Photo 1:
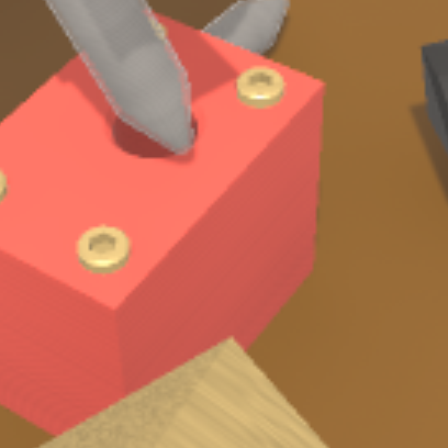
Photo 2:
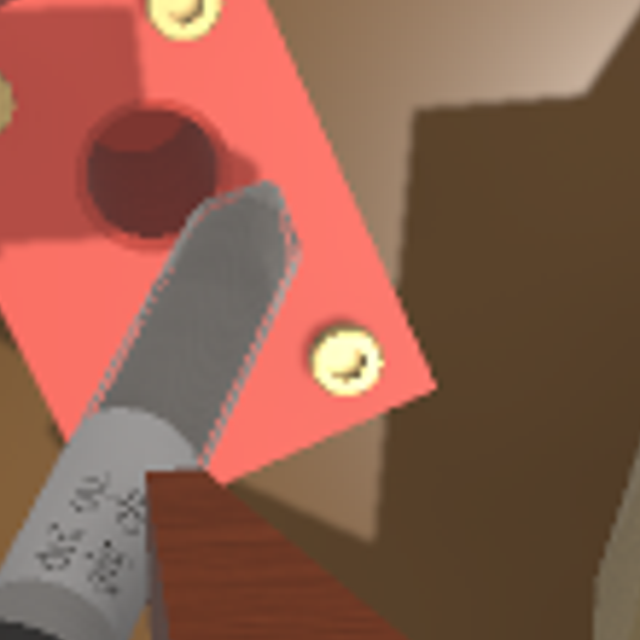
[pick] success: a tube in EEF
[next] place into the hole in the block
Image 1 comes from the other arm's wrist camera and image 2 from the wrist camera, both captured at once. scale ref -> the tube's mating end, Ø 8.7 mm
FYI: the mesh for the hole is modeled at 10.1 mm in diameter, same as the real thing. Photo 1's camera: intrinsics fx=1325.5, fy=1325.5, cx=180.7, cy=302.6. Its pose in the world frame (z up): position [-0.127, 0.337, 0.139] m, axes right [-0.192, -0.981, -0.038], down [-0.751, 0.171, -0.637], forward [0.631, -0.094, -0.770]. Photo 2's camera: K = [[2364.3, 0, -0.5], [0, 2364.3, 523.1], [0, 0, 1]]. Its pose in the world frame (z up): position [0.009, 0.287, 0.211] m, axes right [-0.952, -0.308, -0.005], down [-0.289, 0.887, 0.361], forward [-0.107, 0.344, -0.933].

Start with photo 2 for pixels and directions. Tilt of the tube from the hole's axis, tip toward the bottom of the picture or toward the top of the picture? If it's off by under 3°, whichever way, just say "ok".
up

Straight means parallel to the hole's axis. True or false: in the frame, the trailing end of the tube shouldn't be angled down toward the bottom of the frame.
True

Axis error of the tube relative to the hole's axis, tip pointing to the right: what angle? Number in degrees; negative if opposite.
19

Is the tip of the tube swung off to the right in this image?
Yes.

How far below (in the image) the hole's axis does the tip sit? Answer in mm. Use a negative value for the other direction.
1
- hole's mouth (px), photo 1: (154, 122)
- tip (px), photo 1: (184, 148)
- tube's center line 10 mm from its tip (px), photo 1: (142, 78)
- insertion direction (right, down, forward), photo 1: [0.04, 0.64, 0.77]
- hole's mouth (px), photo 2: (153, 176)
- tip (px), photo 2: (267, 193)
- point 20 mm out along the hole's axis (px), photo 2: (169, 241)
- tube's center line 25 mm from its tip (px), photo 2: (176, 377)
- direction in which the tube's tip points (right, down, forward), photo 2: [0.33, -0.60, 0.73]
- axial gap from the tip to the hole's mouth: 3 mm
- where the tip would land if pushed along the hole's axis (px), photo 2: (263, 184)
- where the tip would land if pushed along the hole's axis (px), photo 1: (185, 168)
